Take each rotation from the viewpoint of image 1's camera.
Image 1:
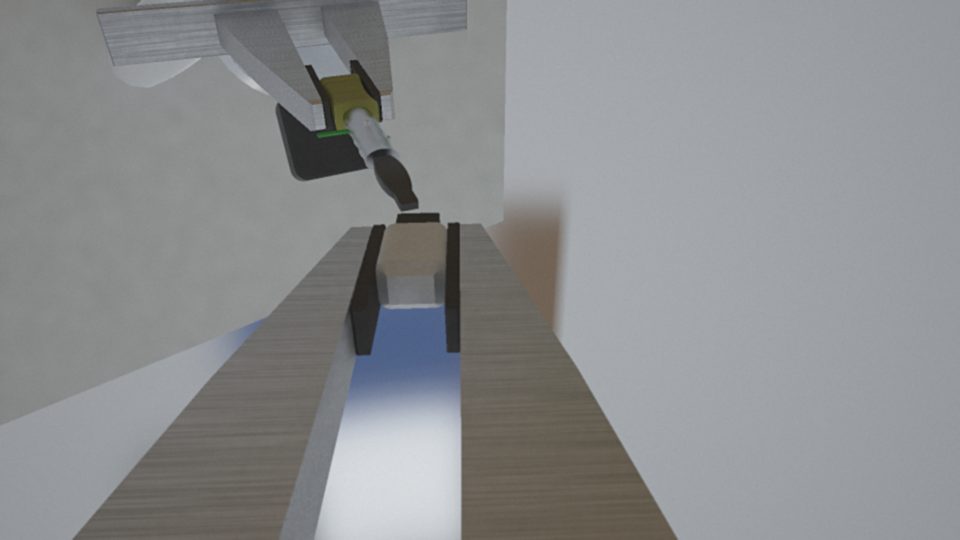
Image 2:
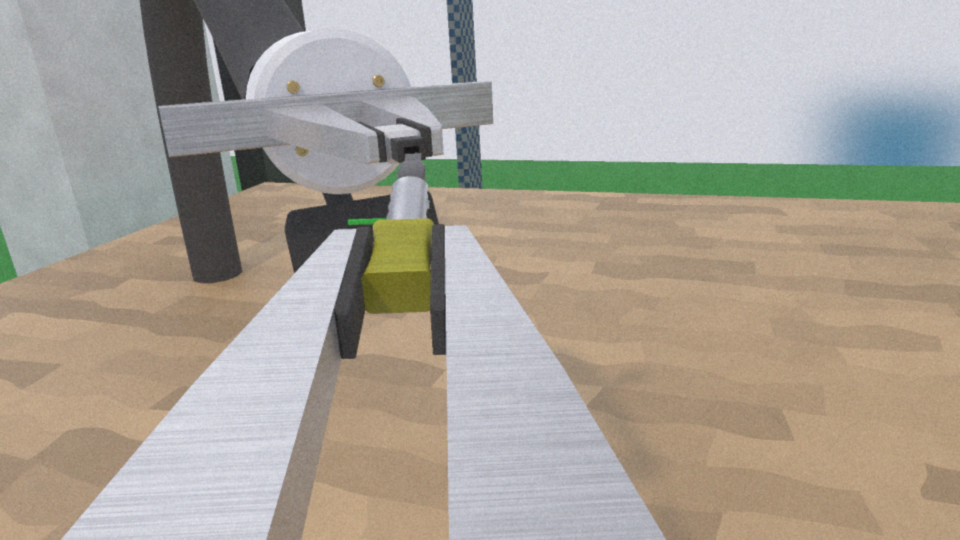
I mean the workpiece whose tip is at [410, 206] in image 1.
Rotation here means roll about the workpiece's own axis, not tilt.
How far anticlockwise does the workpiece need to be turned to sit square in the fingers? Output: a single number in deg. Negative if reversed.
0.0
